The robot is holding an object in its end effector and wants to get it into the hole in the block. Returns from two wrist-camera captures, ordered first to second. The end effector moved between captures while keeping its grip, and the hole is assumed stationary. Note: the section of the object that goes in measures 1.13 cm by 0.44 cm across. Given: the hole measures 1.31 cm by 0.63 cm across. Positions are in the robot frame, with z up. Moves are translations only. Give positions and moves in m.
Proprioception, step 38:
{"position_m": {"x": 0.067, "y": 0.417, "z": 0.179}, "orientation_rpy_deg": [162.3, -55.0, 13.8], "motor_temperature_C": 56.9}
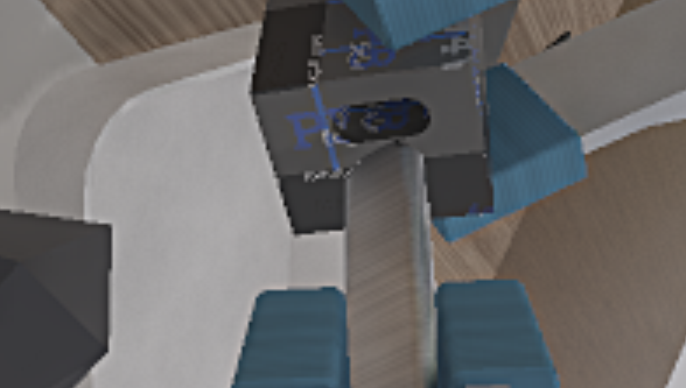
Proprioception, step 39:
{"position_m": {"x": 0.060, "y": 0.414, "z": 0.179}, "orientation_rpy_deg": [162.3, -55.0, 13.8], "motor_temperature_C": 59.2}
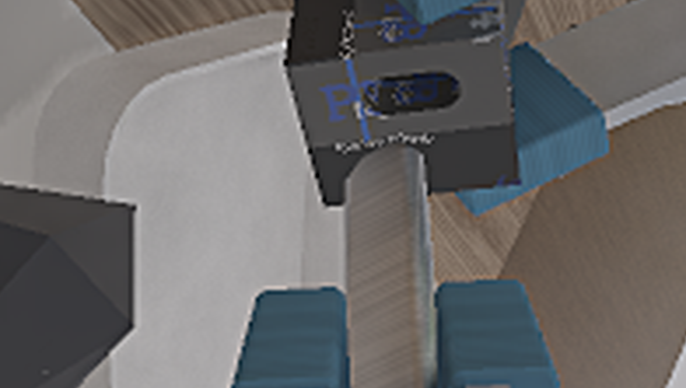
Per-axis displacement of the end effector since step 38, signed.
{"x": -0.007, "y": -0.003, "z": 0.000}
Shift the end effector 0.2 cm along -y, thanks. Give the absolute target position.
{"x": 0.060, "y": 0.412, "z": 0.179}
